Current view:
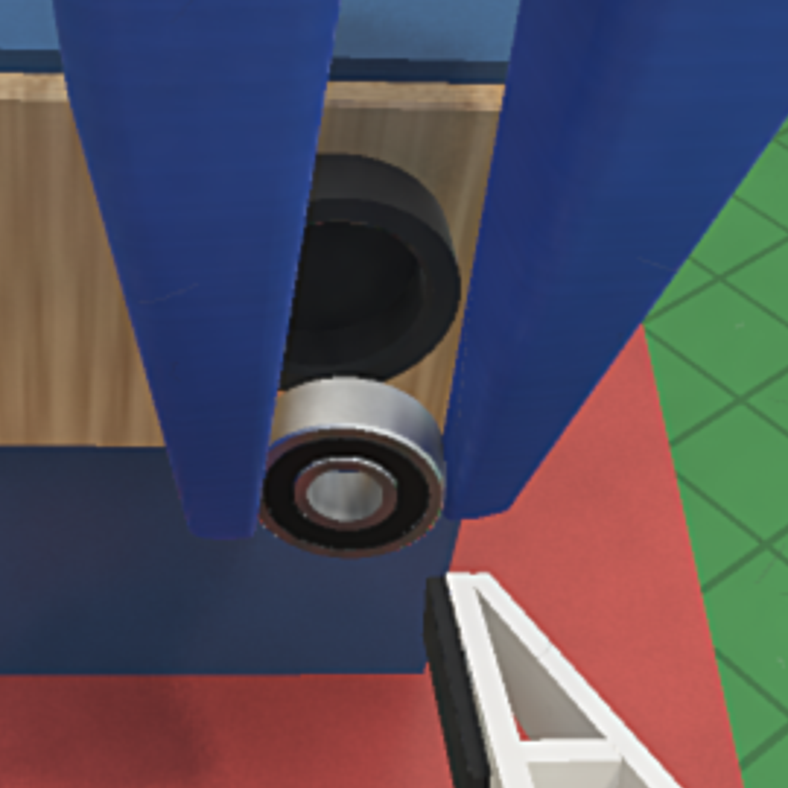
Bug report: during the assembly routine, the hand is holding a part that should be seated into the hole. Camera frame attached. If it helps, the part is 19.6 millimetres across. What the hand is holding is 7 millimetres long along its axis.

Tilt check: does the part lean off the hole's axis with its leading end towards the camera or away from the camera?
away

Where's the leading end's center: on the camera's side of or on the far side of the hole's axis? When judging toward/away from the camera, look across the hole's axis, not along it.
far side

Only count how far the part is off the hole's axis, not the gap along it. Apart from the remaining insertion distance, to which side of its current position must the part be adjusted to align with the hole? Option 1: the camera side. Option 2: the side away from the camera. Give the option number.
1

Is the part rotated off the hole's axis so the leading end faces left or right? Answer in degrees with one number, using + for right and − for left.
8

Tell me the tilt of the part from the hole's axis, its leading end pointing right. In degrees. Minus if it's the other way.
8
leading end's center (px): [347, 447]
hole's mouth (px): [329, 301]
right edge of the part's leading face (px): [443, 443]
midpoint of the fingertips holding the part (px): [345, 509]
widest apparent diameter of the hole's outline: 193 px
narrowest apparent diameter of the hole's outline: 142 px
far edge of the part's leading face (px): [356, 512]
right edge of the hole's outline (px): [426, 287]
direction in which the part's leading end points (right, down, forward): [0.09, -0.64, 0.76]
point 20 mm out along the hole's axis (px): [350, 439]
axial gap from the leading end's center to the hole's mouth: 15 mm
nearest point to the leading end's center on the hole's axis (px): [344, 400]
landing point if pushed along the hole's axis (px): [332, 349]
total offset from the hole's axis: 7 mm
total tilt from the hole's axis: 8 degrees
